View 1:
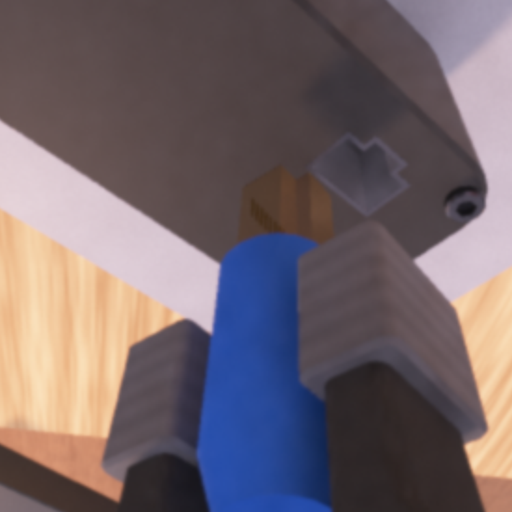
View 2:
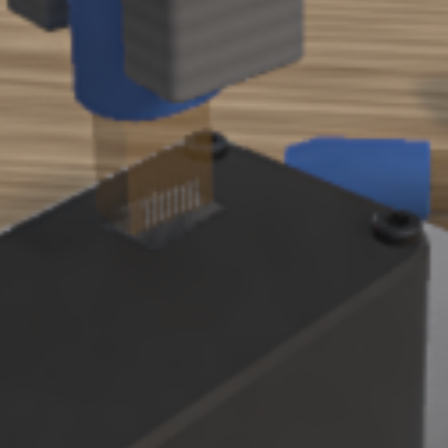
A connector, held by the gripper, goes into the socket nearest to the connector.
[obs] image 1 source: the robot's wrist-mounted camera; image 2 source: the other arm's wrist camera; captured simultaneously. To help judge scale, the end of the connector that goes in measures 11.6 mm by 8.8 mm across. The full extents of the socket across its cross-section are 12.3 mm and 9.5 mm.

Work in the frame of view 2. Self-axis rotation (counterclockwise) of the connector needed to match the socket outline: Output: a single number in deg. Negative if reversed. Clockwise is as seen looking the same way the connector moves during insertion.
+9
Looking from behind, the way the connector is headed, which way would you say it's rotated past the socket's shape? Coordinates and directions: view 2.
Clockwise.
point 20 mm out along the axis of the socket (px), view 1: (372, 275)
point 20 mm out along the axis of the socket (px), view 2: (162, 68)
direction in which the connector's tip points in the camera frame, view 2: [0.01, 0.94, 0.35]
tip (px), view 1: (287, 201)
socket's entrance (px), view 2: (168, 216)
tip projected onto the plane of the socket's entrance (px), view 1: (287, 170)
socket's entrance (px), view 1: (358, 176)
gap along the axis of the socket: 7 mm
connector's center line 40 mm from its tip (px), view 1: (286, 492)
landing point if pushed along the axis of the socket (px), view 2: (157, 262)
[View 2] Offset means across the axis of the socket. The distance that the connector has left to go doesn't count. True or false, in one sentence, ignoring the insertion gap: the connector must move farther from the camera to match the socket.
True, it must move farther from the camera.
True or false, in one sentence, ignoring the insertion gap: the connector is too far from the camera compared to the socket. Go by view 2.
False, it is not too far from the camera.
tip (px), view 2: (155, 208)
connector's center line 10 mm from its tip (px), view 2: (152, 130)
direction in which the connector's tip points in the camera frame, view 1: [0.00, -0.60, 0.80]
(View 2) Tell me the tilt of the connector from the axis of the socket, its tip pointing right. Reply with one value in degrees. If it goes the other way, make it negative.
0
